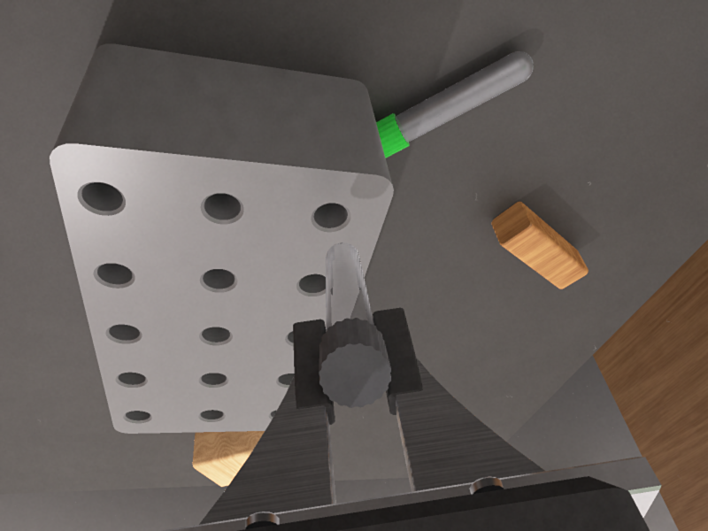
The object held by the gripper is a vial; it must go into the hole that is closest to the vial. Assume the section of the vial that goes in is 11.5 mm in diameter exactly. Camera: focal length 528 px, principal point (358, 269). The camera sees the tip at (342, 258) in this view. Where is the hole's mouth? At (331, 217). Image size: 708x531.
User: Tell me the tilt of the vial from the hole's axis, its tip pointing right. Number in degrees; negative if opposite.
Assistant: 1
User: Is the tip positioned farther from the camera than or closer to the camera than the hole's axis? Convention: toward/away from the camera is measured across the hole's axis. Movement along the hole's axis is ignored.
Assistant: farther
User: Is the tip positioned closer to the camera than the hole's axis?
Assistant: no
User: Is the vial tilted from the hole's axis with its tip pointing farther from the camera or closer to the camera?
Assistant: farther
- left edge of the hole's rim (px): (314, 220)
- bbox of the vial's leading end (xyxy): [327, 243, 357, 272]
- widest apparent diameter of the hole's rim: 34 px
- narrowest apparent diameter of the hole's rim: 25 px
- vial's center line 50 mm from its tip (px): (349, 316)
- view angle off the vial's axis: 17°
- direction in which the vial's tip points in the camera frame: [-0.06, -0.31, 0.95]
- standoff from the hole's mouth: 18.9 mm
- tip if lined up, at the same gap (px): (336, 256)
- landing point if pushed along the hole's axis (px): (337, 220)
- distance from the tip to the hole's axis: 2.5 mm
